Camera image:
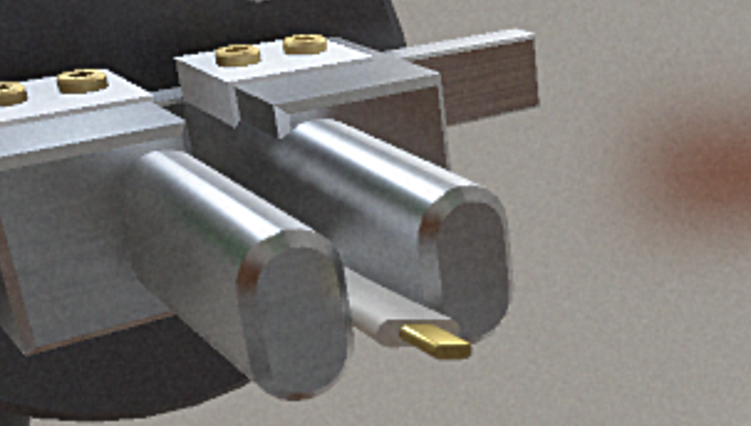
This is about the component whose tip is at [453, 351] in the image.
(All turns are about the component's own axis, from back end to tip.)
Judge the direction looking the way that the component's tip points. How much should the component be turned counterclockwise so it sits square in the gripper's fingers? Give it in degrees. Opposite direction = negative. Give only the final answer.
-17

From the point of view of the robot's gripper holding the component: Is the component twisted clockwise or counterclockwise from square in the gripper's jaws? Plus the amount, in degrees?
counterclockwise, 17 degrees

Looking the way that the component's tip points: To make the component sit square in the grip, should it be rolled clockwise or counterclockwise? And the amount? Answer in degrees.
clockwise, 17 degrees

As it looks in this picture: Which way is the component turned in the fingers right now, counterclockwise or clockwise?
clockwise
